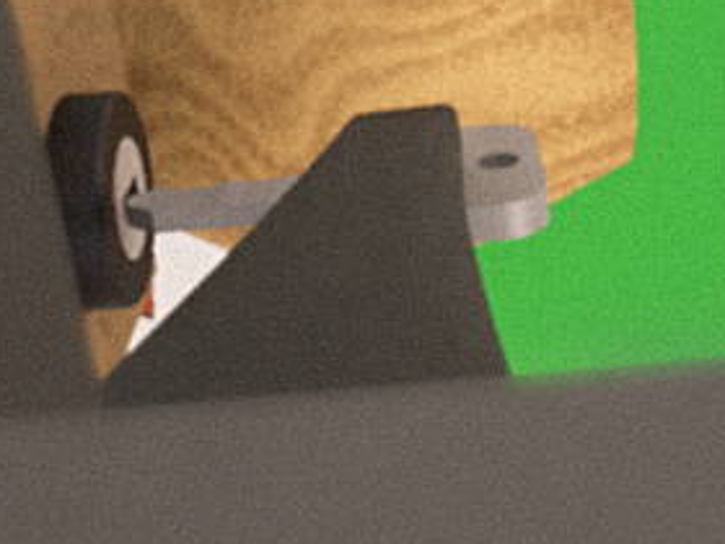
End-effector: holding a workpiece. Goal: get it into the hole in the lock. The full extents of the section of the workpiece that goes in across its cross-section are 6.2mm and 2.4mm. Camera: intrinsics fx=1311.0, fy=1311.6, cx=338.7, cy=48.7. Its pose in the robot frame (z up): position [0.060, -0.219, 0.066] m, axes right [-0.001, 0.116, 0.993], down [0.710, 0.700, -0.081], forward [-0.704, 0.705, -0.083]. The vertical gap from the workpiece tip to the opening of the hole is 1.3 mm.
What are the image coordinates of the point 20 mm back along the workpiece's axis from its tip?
[335, 193]

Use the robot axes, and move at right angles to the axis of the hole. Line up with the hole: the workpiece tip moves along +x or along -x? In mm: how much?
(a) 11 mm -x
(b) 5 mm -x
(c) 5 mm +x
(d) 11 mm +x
b

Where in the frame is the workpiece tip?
[129, 212]

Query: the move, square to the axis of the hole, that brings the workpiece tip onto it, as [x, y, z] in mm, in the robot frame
[-4.7, 3.7, 0.0]

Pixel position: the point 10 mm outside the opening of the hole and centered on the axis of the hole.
[228, 190]

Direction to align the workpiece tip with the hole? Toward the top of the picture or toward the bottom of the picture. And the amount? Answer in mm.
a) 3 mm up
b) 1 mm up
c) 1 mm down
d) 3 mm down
b

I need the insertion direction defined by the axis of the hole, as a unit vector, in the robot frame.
[0.00, 0.00, -1.00]

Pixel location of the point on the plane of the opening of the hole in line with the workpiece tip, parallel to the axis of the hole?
[116, 213]

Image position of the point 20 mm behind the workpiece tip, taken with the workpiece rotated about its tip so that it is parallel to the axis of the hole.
[336, 197]

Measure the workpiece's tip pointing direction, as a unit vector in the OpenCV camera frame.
[-0.99, 0.10, 0.10]

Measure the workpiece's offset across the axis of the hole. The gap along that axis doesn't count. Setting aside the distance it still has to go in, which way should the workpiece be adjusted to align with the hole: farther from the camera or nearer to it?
Farther

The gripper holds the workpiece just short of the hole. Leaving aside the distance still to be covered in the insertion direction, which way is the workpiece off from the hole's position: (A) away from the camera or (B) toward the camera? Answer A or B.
B

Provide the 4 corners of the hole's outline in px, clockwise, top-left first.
[135, 173], [139, 195], [126, 224], [122, 200]

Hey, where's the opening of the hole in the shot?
[130, 198]

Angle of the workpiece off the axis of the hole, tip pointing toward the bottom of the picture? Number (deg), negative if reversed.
+1

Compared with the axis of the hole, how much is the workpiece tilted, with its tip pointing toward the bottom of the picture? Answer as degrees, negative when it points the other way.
+1
